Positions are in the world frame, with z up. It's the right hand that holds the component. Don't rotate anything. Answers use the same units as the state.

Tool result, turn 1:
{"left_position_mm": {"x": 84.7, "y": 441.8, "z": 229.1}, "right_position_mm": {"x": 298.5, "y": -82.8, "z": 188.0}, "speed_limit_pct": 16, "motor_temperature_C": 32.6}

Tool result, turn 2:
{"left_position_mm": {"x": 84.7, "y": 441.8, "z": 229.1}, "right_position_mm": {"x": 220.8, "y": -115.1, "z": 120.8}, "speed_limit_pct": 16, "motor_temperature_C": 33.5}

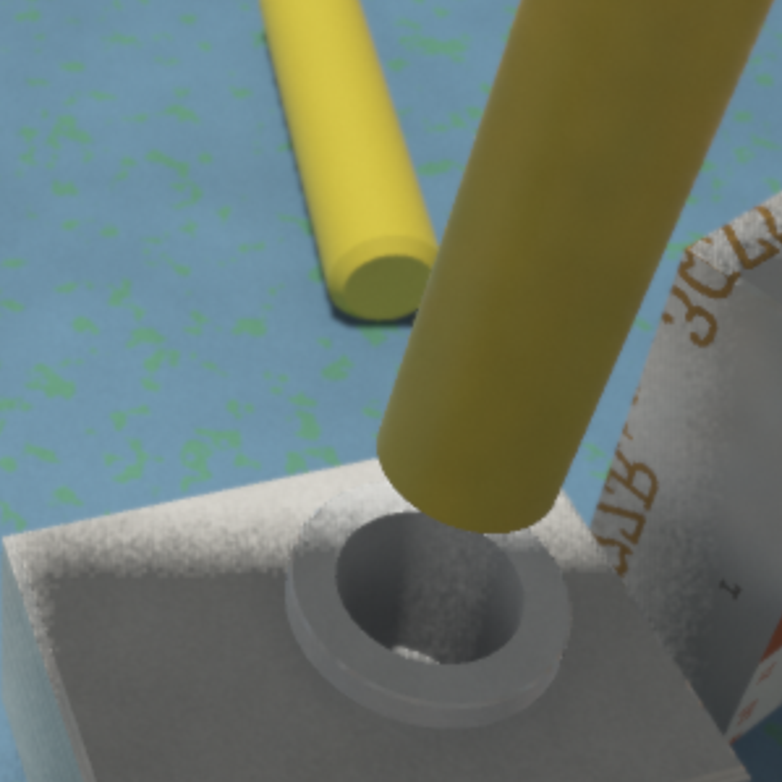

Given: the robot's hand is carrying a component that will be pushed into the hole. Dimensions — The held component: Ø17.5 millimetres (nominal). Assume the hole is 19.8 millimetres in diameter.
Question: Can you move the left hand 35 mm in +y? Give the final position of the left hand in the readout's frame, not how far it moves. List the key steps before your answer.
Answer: Now at {"x": 84.7, "y": 441.8, "z": 229.1}
Move by {"x": 0.0, "y": 35.0, "z": 0.0}
x: 84.7 + 0.0 = 84.7
y: 441.8 + 35.0 = 476.8
z: 229.1 + 0.0 = 229.1
Answer: {"x": 84.7, "y": 476.8, "z": 229.1}

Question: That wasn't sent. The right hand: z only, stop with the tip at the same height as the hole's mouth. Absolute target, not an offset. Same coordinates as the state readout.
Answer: {"x": 220.8, "y": -115.1, "z": 98.3}
